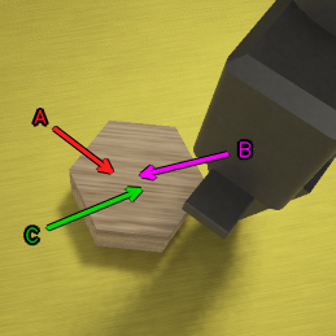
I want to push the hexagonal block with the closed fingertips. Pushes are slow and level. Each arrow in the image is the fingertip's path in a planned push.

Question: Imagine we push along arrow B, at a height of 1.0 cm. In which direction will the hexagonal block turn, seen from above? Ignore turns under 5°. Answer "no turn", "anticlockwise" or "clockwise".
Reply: anticlockwise
